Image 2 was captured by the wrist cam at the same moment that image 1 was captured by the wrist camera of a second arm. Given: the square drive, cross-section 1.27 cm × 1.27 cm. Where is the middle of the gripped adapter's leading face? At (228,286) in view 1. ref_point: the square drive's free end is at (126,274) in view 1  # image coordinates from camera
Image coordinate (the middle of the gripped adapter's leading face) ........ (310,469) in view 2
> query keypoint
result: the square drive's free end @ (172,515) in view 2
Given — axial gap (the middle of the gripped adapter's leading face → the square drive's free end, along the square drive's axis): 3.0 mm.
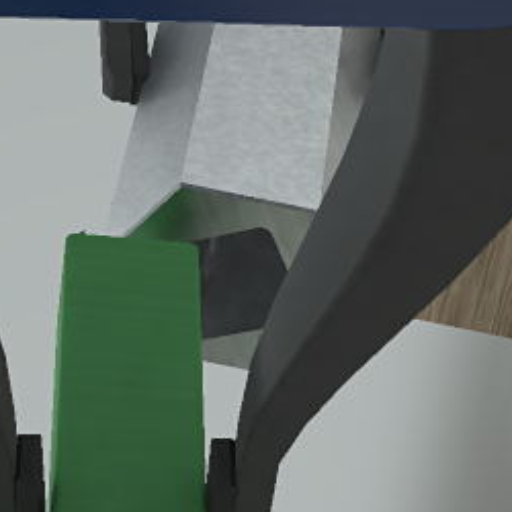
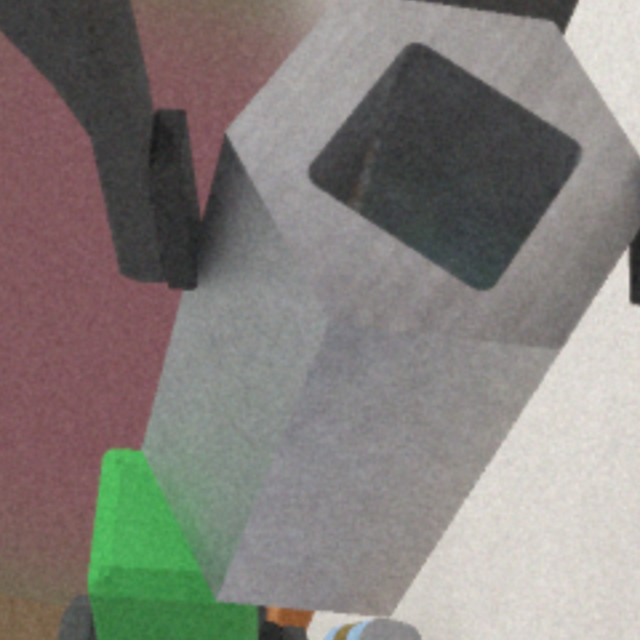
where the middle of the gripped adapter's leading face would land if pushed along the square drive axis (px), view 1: (229,307)
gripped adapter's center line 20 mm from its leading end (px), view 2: (358,361)
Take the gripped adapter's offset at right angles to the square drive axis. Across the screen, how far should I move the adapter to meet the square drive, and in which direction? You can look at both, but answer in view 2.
11.1 mm to the left
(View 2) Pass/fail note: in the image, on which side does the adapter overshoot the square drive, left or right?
Right
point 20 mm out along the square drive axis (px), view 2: (162,407)
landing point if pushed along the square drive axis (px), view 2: (309,484)
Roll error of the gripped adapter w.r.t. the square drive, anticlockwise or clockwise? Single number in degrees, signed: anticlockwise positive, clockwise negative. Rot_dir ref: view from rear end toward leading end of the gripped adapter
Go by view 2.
-29
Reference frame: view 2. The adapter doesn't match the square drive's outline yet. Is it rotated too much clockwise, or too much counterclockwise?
It's rotated too much clockwise.
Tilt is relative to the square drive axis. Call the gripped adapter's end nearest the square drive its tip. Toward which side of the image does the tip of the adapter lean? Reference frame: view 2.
Left
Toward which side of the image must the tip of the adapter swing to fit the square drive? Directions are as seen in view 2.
Right
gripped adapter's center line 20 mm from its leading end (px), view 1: (250,162)
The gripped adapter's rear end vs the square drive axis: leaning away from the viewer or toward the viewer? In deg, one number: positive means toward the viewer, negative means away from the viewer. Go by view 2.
1
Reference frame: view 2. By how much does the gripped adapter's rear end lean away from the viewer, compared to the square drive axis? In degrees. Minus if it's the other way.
-1
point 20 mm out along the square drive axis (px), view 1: (127,143)
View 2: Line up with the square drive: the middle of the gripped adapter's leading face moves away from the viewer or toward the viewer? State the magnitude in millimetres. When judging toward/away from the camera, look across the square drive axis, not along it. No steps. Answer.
2.3 mm toward
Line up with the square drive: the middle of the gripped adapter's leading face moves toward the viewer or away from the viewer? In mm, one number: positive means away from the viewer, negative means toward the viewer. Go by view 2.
-2.3
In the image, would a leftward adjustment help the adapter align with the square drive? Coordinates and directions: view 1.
Yes
